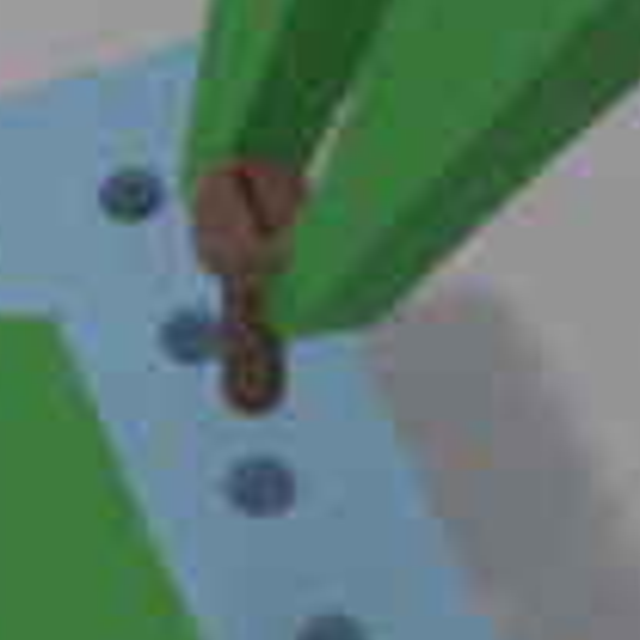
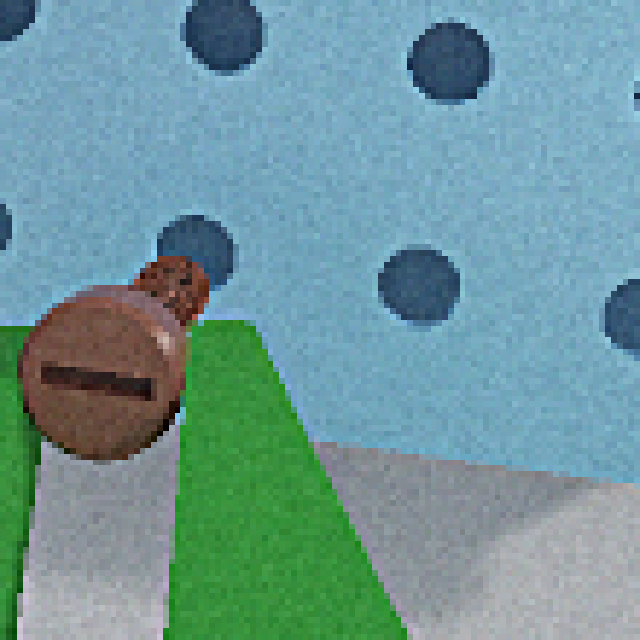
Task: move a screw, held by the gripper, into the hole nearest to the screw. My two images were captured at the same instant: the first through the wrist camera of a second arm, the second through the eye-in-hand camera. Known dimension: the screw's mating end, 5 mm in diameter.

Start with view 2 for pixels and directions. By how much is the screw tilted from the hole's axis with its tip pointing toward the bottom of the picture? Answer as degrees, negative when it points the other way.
-1
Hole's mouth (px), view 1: (261, 485)
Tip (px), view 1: (253, 392)
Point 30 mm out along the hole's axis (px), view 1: (245, 271)
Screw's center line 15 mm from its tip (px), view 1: (254, 290)
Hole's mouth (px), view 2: (194, 256)
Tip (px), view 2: (174, 289)
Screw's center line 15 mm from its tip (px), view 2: (134, 338)
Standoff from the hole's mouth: 13.9 mm
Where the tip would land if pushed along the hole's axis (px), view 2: (192, 254)
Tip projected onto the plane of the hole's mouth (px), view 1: (261, 487)
